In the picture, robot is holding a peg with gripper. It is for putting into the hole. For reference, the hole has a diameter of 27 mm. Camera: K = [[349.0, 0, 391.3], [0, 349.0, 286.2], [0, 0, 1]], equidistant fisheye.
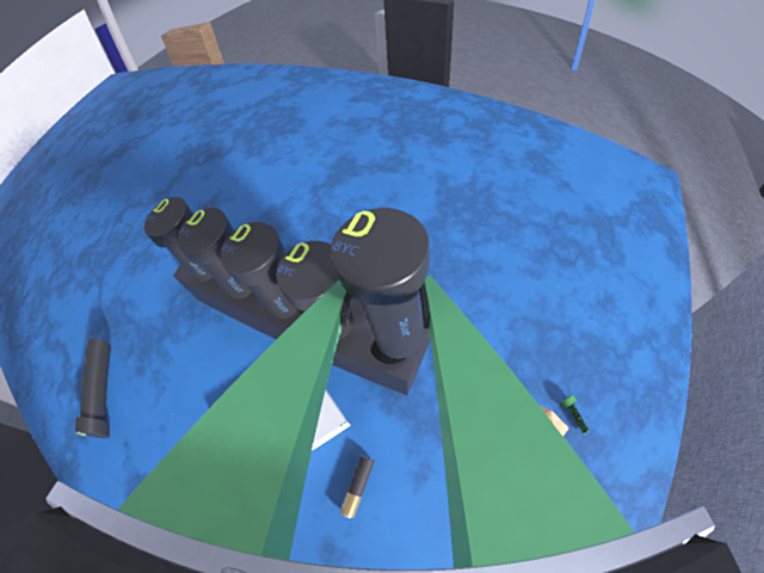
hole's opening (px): (390, 343)
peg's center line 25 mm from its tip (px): (395, 319)
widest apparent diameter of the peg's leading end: 46 px
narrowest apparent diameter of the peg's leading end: 42 px
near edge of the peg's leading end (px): (401, 358)
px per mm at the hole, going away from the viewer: 1.5
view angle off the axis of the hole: 20°
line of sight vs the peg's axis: 21°
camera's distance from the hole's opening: 22.2 cm
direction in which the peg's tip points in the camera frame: [0.10, 0.49, 0.87]
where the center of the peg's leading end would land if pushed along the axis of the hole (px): (399, 347)
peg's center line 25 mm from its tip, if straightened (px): (397, 319)

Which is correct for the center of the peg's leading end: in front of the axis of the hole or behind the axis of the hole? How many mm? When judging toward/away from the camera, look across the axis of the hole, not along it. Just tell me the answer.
3.1 mm in front

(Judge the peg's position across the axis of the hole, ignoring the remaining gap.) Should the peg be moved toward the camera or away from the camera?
away from the camera

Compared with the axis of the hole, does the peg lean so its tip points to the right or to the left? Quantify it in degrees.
3° right
